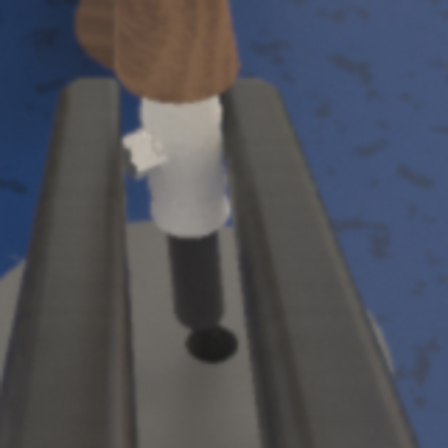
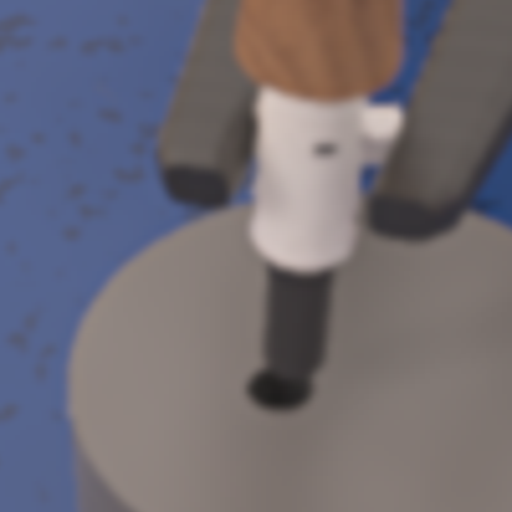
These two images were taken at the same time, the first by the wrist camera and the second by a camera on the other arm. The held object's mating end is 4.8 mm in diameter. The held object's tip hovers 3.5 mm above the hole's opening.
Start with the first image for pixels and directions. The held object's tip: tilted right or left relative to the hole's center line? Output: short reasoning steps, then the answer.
Tip at [199, 314]
30 mm back along its center line: [174, 46]
If it were straight, that would be at [193, 45]
The difference has a component of 18.6 px left
At about 11.35 px/mm, that's 18.6 / 11.35 = 1.6 mm
Its top leans asin(1.6 / 30) = 3° that way, so its tip points right
So: right

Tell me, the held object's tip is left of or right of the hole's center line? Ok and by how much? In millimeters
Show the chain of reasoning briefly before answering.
Tip at [199, 314], hole at [211, 343]
Gap along the axis ≈ 3.5 mm
Pushed straight in, it lands at [200, 343]
Its miss has a component of 11.3 px left
Scale that way ≈ 10.6 px/mm
Offset = 11.3 / 10.6 = 1.1 mm
So: left, 1.1 mm

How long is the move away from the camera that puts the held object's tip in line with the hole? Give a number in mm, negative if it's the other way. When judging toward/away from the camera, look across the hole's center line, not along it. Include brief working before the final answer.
The first image: tip at [199, 314], hole at [211, 343]
The second image: tip at [293, 358], hole at [280, 388]
Let g be the gap along the axis, d the offset away from the first image's camera, and s the offset to the right in the first image
s ≈ -1.1 mm
In the first image it looks 2.6 mm out along the axis: 0.73 g + 0.68 d = 2.6
In the second image it looks 2.2 mm out along the axis: 0.72 g - 0.65 d + 0.24 s = 2.2
Solving: g = 3.5 mm, d = 0.1 mm
So: -0.1
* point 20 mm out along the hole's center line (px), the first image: [208, 170]
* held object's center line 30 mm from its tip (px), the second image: [319, 23]
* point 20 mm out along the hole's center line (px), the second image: [280, 176]
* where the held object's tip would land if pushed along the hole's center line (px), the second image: [293, 392]

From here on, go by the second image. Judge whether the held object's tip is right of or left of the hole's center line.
right
